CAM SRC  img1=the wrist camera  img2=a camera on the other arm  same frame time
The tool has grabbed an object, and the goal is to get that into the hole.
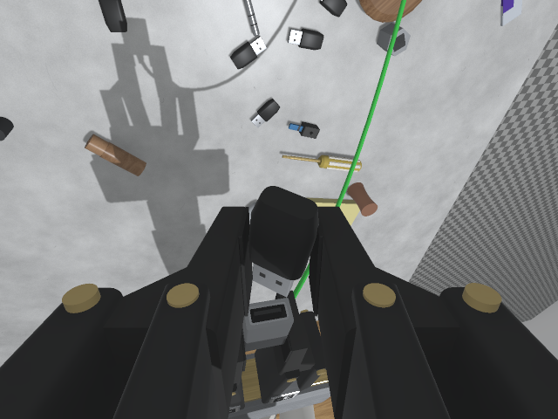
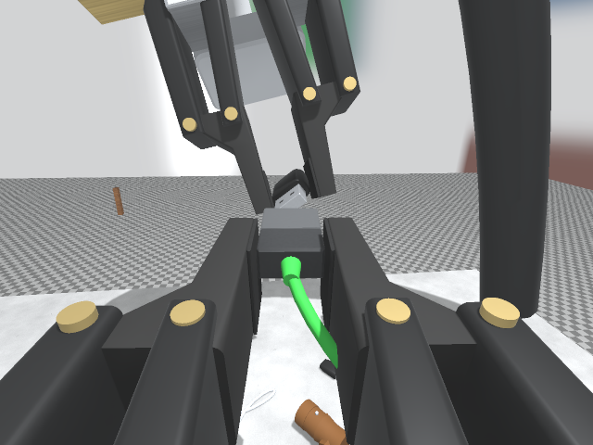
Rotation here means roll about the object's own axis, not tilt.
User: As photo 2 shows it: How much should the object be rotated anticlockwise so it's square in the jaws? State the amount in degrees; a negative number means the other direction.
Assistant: -25

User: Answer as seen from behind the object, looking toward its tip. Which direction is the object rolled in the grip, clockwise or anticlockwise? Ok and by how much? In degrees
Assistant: 25° clockwise
